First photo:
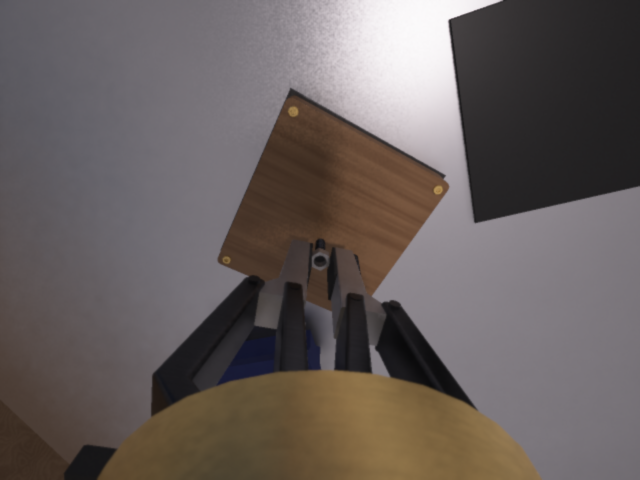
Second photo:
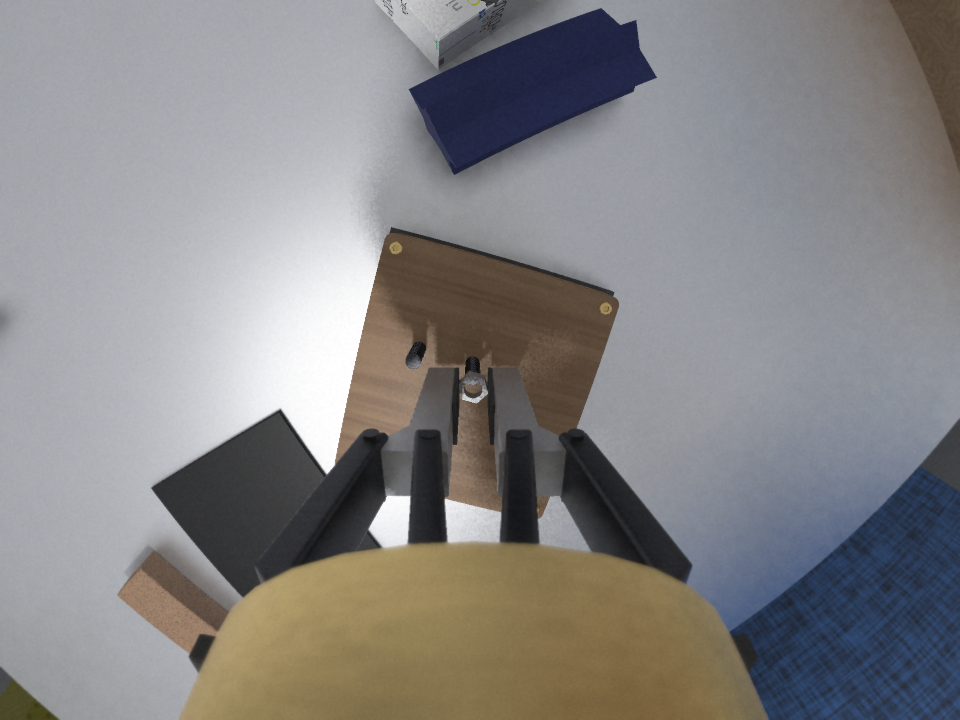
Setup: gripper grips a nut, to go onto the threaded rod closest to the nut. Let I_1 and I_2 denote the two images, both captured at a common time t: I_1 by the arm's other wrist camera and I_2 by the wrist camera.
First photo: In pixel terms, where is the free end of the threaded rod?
(319, 260)

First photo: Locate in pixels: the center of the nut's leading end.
(319, 256)

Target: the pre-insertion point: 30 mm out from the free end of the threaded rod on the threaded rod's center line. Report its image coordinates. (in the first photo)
(318, 293)

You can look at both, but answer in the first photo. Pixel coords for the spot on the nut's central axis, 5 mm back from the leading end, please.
(320, 261)

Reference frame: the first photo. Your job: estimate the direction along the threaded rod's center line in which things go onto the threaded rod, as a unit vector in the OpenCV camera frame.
[0.02, -0.45, 0.89]

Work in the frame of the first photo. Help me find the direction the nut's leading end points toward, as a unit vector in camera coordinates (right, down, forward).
[-0.02, -0.42, 0.91]

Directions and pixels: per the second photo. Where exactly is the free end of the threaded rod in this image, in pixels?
(472, 377)

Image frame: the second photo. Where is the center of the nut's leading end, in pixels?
(473, 384)

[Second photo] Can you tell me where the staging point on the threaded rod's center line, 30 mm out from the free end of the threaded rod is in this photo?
(472, 405)

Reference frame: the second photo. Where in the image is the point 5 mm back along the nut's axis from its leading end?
(473, 389)

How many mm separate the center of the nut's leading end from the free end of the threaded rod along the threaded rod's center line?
0.4 mm

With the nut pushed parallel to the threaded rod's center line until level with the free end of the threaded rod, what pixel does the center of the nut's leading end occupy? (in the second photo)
(473, 384)

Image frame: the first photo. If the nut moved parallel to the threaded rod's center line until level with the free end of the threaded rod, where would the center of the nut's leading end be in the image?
(319, 256)

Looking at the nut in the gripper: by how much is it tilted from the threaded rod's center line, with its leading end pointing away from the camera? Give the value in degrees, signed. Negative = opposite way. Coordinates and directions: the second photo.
-2.1

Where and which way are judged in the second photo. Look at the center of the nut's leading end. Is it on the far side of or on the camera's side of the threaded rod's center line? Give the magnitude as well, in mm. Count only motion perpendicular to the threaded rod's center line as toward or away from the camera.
2.5 mm to the far side

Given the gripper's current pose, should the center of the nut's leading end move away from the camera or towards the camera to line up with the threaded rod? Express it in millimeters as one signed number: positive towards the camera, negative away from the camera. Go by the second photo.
+2.5
